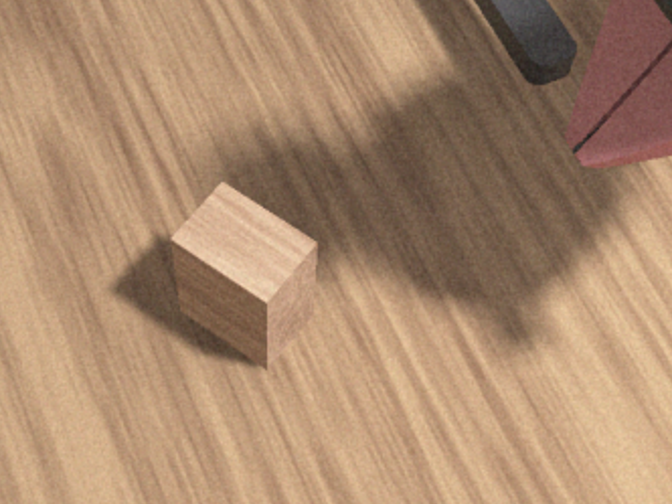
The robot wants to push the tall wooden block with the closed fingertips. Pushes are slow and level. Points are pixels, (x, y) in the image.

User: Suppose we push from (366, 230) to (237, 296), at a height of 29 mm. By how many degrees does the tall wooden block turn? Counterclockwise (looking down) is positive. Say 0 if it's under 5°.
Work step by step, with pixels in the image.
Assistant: In the image, it goes mostly left.
The center of mass is at (245, 278).
The push's line passes below the center of mass.
Pushing left, below the center of mass, turns it clockwise.
Answer: -42
